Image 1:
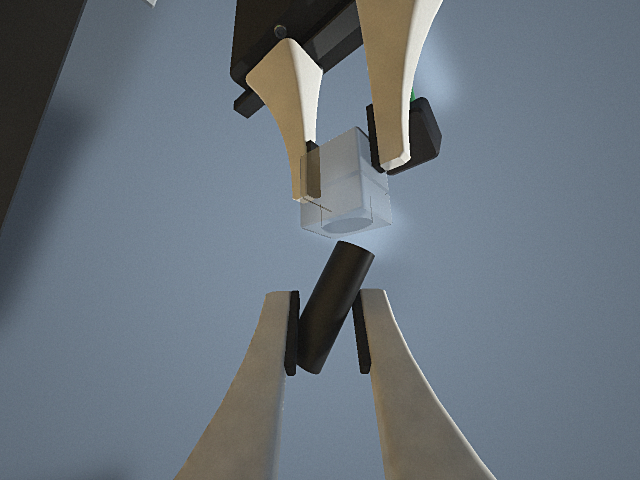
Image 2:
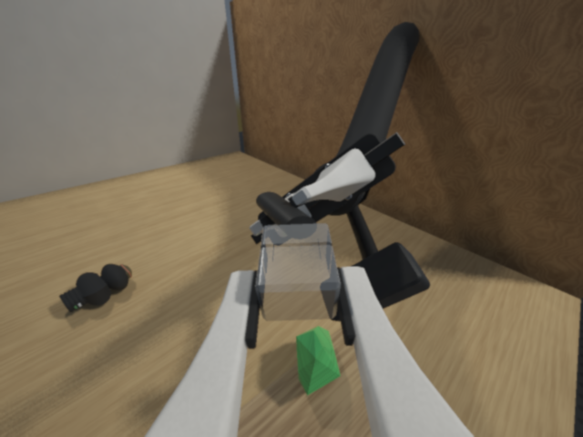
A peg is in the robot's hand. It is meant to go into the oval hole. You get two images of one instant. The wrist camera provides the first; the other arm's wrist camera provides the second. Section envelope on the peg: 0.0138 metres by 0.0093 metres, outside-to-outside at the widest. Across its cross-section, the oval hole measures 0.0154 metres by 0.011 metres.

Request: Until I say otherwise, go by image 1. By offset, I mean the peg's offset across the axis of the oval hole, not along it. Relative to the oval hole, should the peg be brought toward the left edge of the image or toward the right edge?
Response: It should be brought toward the left edge.
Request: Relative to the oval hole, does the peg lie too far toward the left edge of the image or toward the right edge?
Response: It lies too far toward the right edge.
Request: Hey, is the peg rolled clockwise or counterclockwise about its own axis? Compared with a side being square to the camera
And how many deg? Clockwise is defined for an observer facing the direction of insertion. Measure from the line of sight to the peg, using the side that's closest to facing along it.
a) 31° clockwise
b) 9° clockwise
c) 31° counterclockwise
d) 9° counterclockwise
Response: a
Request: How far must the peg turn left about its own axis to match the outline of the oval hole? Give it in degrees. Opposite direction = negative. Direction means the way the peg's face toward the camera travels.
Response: -22
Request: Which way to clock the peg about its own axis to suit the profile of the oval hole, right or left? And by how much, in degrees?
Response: Right, 22°
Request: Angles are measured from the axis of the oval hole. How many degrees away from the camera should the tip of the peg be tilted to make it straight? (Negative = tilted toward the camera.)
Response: 5°
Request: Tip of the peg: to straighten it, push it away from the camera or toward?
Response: Away
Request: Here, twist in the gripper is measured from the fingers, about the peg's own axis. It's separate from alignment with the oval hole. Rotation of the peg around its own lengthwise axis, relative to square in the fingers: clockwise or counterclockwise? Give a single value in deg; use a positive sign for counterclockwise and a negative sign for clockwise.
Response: -27
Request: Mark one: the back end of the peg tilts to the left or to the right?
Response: left
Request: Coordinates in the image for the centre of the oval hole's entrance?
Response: [346, 226]
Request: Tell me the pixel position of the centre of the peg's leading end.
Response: [355, 248]
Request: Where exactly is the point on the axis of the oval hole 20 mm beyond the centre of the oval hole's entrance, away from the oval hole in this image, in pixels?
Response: [350, 299]
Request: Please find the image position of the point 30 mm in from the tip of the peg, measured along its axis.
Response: [304, 354]
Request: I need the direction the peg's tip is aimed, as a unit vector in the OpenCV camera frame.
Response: [0.45, -0.89, 0.12]
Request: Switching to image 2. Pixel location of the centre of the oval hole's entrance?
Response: [296, 242]
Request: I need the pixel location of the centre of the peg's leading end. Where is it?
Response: [301, 227]
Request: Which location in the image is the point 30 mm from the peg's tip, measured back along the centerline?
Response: [270, 202]
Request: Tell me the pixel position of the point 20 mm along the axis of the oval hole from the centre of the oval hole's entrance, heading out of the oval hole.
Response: [294, 207]
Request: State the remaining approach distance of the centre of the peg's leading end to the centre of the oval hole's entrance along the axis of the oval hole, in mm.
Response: 7 mm
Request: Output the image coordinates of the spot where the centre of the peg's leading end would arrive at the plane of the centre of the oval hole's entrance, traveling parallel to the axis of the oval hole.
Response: [302, 240]
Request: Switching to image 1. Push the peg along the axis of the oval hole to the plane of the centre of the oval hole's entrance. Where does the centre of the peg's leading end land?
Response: [353, 224]
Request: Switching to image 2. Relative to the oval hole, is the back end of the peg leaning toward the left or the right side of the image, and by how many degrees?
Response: Toward the left side, 27 degrees
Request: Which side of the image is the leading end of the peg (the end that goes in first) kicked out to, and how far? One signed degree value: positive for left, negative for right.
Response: -27°
